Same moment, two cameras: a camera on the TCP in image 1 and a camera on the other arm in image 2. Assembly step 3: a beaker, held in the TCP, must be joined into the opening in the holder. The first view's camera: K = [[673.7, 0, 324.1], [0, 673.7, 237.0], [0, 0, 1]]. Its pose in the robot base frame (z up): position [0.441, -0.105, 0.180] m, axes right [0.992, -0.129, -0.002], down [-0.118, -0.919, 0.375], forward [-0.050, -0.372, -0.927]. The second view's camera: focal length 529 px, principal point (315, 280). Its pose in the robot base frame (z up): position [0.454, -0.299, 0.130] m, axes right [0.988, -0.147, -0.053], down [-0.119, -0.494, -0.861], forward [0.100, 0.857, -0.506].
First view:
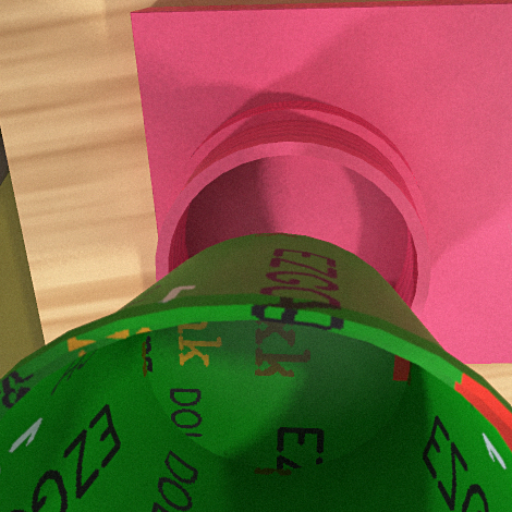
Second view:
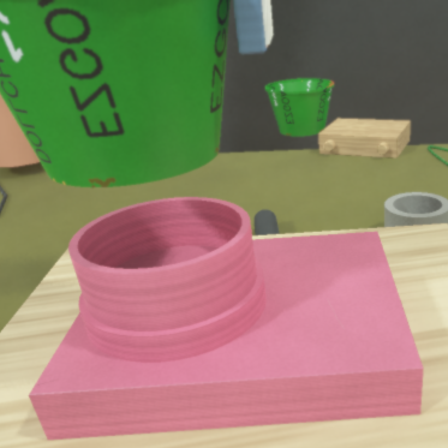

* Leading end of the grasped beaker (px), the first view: (278, 360)
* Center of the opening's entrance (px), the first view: (293, 276)
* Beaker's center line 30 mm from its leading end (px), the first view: (260, 505)
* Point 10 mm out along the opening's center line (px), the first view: (290, 301)
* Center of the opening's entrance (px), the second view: (162, 229)
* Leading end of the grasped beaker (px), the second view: (136, 158)
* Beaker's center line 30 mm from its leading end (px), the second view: (106, 29)
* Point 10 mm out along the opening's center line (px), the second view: (154, 196)
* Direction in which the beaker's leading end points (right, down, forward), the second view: [0.05, 0.86, 0.51]
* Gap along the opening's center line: 22.0 mm
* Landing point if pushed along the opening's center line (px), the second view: (154, 235)
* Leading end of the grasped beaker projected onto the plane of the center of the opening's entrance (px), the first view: (286, 294)

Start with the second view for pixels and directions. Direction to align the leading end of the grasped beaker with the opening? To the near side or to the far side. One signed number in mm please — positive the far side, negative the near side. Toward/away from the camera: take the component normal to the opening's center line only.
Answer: 3.2

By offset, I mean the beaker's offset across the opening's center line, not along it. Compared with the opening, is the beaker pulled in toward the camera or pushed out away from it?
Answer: Pulled in

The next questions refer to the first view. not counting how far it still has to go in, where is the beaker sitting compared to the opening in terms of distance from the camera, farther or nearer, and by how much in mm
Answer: farther, 3.9 mm

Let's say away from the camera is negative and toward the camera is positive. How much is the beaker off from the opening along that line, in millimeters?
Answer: -3.9 mm
